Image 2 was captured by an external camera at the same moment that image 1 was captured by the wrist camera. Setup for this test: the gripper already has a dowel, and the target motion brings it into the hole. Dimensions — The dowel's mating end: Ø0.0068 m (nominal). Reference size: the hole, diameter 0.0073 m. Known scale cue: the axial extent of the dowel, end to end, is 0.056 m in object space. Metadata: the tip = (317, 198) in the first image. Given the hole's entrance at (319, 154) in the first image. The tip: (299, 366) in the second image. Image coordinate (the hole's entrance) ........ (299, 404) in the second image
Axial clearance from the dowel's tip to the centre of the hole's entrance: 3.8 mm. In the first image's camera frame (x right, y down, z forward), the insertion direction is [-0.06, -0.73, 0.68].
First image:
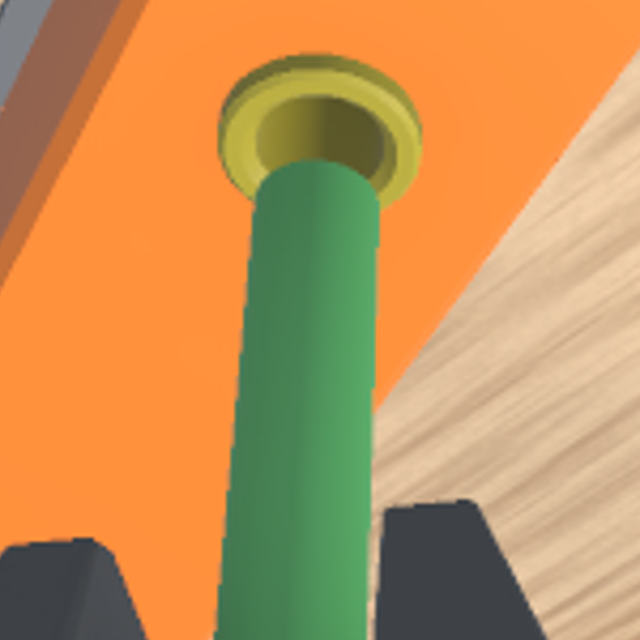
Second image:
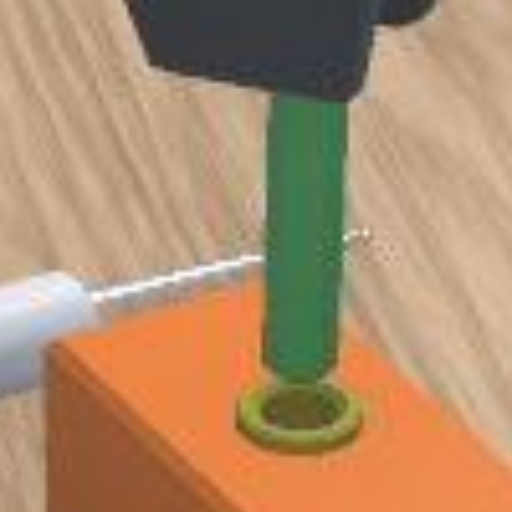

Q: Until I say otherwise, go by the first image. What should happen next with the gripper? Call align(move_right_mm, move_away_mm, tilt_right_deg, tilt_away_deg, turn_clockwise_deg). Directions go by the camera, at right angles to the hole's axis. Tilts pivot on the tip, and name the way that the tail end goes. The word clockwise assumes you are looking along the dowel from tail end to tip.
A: align(0.0, 0.1, 0, 0, 0)
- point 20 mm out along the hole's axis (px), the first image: (303, 419)
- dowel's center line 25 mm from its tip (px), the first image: (295, 557)
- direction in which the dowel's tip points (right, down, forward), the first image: [-0.06, -0.73, 0.68]
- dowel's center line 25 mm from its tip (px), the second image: (308, 109)
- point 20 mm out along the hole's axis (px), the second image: (306, 204)
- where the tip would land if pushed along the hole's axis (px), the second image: (298, 403)
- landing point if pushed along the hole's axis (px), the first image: (320, 152)
